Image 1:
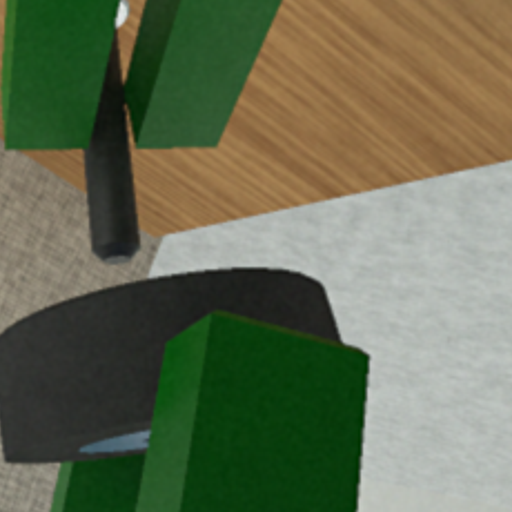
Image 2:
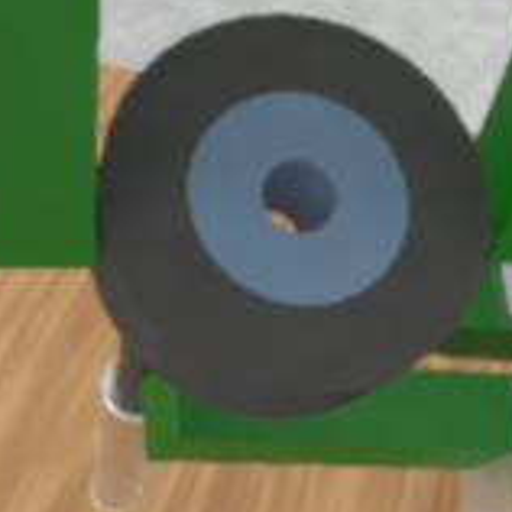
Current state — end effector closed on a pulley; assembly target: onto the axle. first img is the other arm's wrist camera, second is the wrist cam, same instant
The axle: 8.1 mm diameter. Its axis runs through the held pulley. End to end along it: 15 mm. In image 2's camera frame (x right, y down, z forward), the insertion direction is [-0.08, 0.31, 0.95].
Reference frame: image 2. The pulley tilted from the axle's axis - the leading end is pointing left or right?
left

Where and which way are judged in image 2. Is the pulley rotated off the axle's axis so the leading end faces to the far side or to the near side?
far side

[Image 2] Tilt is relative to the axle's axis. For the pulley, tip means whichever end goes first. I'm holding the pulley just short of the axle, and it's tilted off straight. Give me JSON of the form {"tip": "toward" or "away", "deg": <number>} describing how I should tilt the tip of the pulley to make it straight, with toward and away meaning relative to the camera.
{"tip": "toward", "deg": 4}
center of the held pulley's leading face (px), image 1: (150, 324)
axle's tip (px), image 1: (117, 260)
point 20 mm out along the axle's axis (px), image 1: (129, 384)
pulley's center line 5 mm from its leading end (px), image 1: (158, 359)
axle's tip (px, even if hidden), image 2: (158, 281)
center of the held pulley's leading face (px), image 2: (266, 243)
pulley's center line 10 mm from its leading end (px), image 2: (287, 213)
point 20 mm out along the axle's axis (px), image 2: (171, 215)
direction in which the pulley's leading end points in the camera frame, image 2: [-0.15, 0.22, 0.97]
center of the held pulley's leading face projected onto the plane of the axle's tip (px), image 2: (249, 284)
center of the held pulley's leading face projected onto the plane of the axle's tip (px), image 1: (140, 234)

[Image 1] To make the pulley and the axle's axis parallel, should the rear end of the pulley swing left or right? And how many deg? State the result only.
6° left

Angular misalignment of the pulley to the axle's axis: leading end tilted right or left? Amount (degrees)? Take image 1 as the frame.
6° left

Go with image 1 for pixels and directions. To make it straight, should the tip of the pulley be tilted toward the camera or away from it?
The tip should be tilted 2° toward the camera.

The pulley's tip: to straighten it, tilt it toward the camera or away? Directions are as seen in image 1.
Toward, by 2°.
